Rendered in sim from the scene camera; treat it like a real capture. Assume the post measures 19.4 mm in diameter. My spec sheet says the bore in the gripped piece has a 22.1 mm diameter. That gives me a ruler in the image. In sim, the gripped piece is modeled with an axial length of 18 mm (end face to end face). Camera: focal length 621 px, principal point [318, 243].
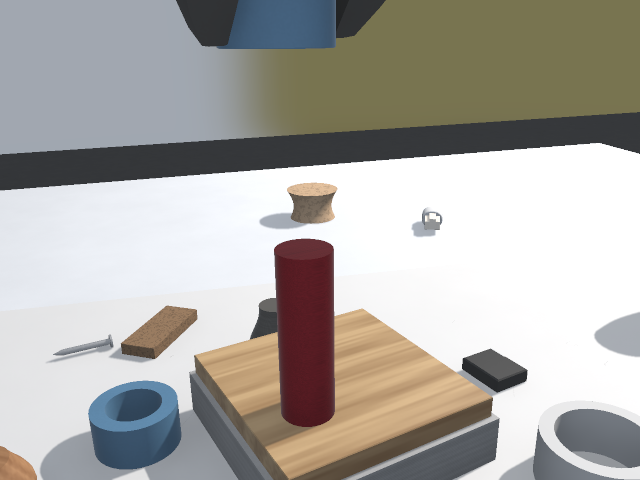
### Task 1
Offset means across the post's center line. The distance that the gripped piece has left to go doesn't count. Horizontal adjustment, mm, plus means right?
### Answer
6.4 mm
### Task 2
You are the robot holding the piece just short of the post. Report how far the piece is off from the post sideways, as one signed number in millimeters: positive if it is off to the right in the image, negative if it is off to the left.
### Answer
-6.4 mm
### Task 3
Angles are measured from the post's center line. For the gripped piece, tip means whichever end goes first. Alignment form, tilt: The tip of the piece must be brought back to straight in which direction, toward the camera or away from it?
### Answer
The tip must be brought back 2° away from the camera.
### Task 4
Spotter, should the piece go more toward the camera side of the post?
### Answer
No
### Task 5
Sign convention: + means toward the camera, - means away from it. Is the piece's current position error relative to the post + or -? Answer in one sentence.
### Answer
The error is +.
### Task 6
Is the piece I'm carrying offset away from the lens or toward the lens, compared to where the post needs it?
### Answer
It's offset toward the lens.
